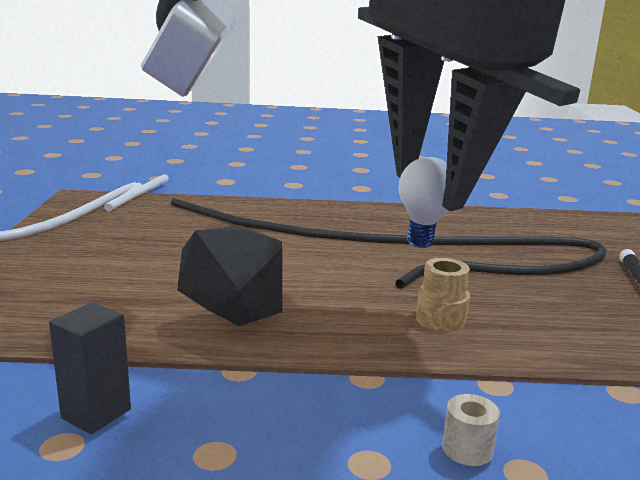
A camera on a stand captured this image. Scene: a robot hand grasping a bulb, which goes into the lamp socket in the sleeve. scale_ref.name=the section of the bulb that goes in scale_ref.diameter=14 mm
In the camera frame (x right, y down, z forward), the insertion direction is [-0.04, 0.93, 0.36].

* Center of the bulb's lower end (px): (420, 241)
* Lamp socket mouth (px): (447, 266)
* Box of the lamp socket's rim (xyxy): [432, 260, 461, 272]
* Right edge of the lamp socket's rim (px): (461, 268)
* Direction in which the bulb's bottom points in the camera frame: [-0.07, 0.85, 0.52]
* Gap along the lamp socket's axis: 1.1 cm
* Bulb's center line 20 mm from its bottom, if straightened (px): (423, 204)
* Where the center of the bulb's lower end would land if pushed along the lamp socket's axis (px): (418, 260)
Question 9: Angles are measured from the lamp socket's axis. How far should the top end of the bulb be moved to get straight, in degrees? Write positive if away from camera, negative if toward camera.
+10°
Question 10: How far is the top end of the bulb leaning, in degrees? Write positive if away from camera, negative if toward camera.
-10°
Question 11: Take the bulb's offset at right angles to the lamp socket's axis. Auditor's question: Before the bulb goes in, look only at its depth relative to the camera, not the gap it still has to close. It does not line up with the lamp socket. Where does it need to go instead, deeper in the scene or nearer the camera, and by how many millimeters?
Nearer the camera, 4 mm
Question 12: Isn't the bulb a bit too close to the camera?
No
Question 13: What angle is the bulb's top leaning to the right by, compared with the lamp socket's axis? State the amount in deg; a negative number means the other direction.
3
